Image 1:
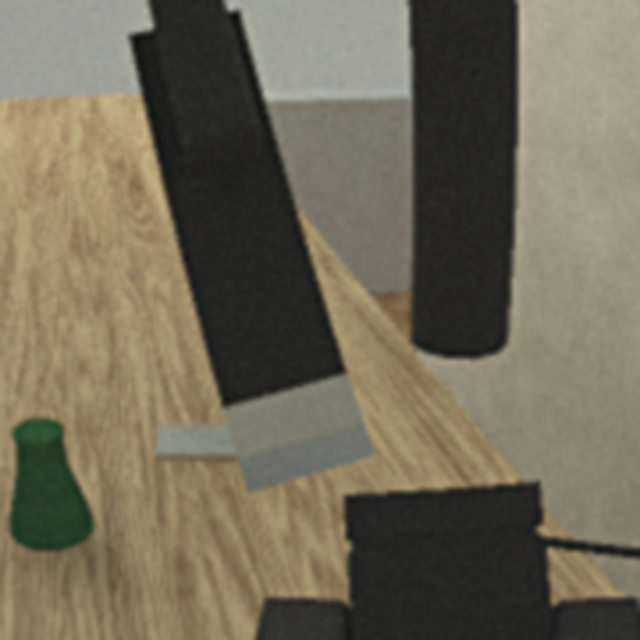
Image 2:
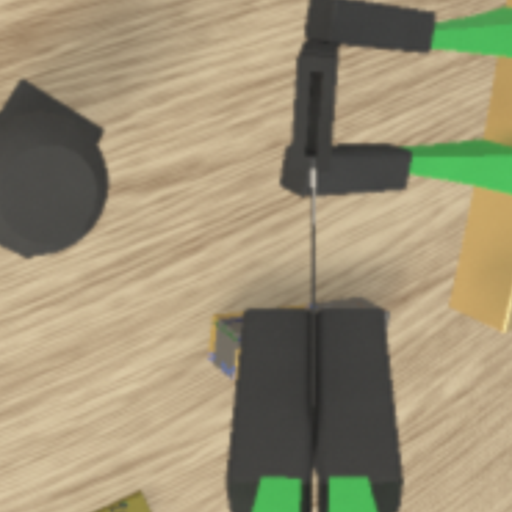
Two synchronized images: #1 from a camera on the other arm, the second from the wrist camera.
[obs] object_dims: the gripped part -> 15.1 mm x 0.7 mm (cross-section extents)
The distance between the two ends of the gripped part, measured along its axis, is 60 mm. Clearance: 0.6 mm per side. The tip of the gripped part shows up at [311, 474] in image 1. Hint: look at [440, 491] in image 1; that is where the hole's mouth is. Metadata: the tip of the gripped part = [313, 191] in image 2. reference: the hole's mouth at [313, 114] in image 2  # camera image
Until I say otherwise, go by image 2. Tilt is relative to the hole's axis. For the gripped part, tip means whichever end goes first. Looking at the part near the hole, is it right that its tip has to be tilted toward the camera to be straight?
No
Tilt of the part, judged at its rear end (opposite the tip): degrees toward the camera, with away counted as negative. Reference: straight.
-14.3°
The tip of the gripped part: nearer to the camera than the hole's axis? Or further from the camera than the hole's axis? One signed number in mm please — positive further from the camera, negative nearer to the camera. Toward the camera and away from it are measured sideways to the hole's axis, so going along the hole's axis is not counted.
14.3
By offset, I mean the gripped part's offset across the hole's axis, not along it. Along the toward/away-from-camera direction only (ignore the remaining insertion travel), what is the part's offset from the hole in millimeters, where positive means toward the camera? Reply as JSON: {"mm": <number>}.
{"mm": -14.3}
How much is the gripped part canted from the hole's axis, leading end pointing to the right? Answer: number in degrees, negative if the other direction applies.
-4.6
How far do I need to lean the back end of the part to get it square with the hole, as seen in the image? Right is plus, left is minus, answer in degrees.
-4.6°
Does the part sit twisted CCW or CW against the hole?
It sits twisted 4.4° CCW.
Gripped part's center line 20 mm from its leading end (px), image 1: [261, 310]
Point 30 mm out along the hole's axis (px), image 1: [421, 244]
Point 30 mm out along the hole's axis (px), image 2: [305, 160]
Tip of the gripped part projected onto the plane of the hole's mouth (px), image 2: [314, 187]
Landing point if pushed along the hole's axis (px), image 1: [312, 497]
